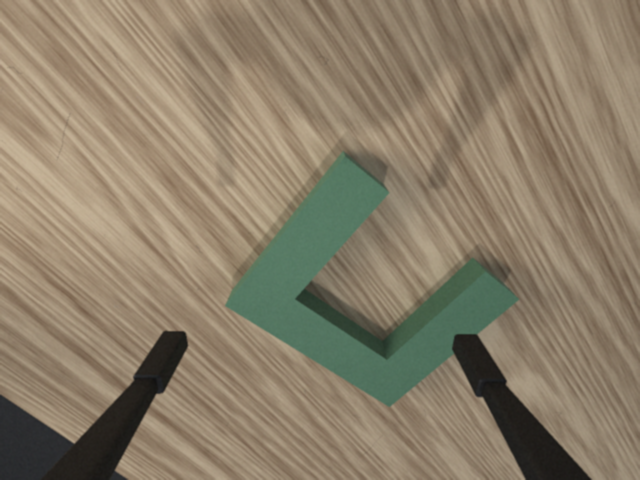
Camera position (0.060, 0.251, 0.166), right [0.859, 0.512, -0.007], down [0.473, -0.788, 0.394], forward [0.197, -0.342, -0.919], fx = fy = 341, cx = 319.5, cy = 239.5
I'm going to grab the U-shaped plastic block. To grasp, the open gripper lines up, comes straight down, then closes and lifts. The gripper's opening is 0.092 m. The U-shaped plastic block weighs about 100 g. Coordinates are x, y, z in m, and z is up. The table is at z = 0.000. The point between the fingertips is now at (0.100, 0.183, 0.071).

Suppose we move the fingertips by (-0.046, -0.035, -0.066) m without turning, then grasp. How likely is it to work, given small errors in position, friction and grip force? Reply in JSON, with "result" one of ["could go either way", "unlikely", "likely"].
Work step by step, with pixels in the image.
Open fingertips: (126, 266) and (299, 268)
Their height above the table: 0.006 m
Way in: a finger hits the U-shaped plastic block at (299, 282).
Answer: {"result": "unlikely"}

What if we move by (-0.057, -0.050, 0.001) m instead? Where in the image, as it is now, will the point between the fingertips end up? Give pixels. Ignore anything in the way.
(114, 370)

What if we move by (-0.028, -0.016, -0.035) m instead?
(246, 286)

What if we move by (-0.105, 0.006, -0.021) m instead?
(62, 157)
